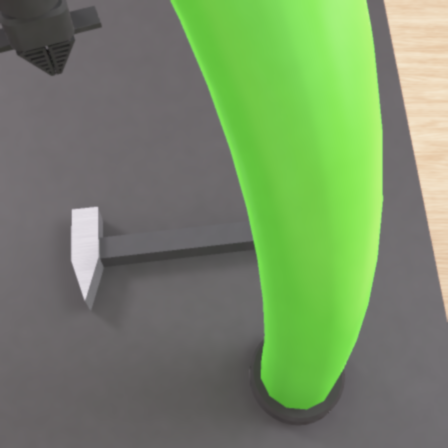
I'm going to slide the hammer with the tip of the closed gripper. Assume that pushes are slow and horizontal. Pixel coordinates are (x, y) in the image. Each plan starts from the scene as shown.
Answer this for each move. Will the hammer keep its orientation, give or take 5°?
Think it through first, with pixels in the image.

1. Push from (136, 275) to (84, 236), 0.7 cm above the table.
Center of mass: (100, 248)
Looking along the push, its line passes 0.2 cm right of the center of mass.
The fingertip meets that side 45° from head-on, so it slides along it, and the force ends up right of the center of mass.
That turns it counterclockwise.
Answer: No

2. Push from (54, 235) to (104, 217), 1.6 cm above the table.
Center of mass: (100, 248)
Looking along the push, its line passes 3.4 cm left of the center of mass.
Pushing on the left turns it clockwise.
Answer: No

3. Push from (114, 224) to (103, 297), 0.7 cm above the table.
Center of mass: (100, 248)
Looking along the push, its line passes 1.0 cm left of the center of mass.
Pushing on the left turns it clockwise.
Answer: No

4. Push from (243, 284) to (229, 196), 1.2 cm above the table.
Center of mass: (100, 248)
Looking along the push, its line passes 14.7 cm right of the center of mass.
Pushing on the right turns it counterclockwise.
Answer: No

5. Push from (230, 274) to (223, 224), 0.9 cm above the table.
Center of mass: (100, 248)
Looking along the push, its line passes 13.6 cm right of the center of mass.
Pushing on the right turns it counterclockwise.
Answer: No

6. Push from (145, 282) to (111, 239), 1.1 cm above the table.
Center of mass: (100, 248)
Looking along the push, its line passes 1.6 cm right of the center of mass.
Pushing on the right turns it counterclockwise.
Answer: No

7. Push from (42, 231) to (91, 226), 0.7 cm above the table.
Center of mass: (100, 248)
Looking along the push, its line passes 3.4 cm left of the center of mass.
Pushing on the left turns it clockwise.
Answer: No

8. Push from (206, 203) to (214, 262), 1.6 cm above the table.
Center of mass: (100, 248)
Looking along the push, its line passes 12.0 cm left of the center of mass.
Pushing on the left turns it clockwise.
Answer: No
